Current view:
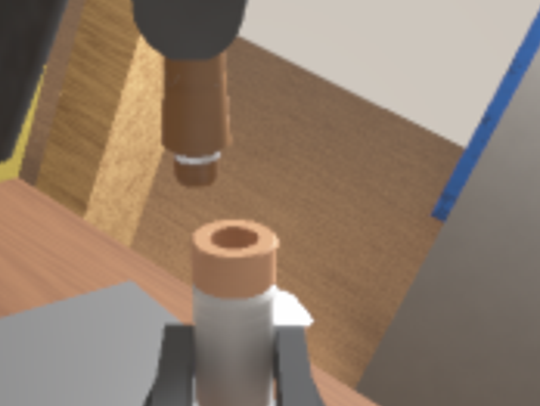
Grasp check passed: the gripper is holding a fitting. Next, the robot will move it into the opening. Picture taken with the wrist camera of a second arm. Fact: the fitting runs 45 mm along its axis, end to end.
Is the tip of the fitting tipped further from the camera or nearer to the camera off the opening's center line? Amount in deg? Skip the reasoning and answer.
0.0°

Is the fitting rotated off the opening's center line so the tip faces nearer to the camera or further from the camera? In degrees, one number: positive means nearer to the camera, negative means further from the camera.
0.0
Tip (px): (196, 180)
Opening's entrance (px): (234, 237)
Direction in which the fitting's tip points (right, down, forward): [0.00, 0.90, 0.44]
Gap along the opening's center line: 10.1 mm
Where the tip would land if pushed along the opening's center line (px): (198, 240)
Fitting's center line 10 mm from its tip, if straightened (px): (195, 116)
